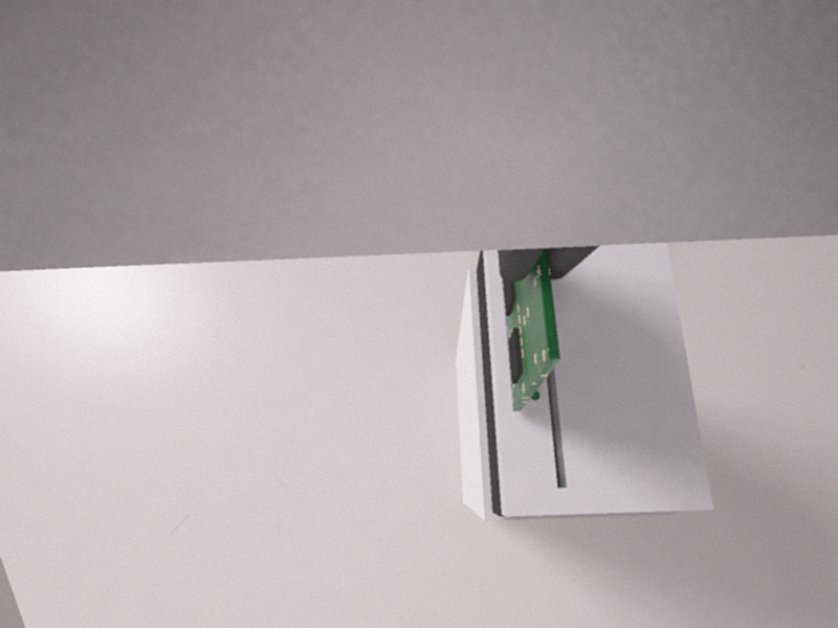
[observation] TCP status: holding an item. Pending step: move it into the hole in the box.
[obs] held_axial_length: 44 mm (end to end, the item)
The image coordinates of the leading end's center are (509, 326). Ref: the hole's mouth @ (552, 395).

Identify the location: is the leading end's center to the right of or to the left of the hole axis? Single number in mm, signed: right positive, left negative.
-9
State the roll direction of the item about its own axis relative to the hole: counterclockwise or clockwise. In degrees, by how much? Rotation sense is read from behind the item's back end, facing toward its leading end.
0.0 deg
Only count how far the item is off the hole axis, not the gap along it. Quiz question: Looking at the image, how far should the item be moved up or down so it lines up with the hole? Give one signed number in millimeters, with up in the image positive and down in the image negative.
-15 mm
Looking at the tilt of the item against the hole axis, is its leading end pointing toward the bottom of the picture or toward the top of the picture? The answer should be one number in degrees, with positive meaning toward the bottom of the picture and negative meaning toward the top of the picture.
2.5
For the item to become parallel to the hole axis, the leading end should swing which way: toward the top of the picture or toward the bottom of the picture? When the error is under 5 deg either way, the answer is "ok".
ok
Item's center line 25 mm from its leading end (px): (523, 283)
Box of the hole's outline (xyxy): [539, 310, 566, 488]
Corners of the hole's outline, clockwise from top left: (539, 310), (548, 310), (566, 487), (557, 488)
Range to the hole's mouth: 12.4 cm
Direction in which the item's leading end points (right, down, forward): [0.05, 0.33, 0.94]
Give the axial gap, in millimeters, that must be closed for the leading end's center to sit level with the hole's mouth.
Hard to tell from nearly end-on: about 0 to 9 mm. A side view would settle it.
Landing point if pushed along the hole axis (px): (508, 327)
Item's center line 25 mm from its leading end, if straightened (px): (526, 288)
